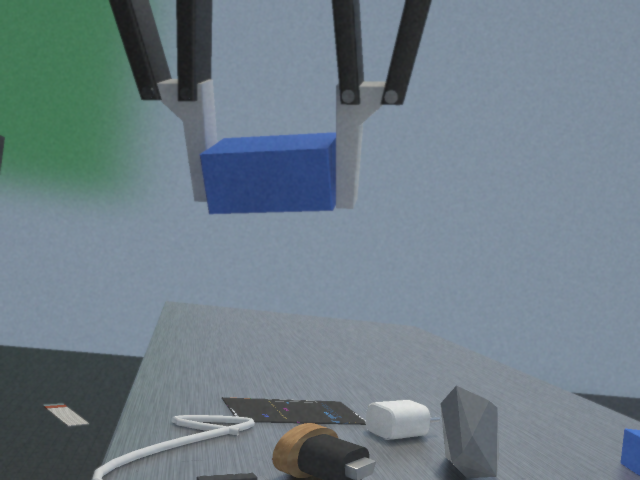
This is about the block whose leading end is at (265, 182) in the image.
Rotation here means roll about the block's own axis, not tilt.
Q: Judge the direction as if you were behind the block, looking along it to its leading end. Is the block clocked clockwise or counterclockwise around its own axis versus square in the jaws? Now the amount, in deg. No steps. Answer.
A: Clockwise, 5°
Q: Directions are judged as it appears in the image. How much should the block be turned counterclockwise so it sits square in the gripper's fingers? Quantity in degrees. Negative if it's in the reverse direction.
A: -5
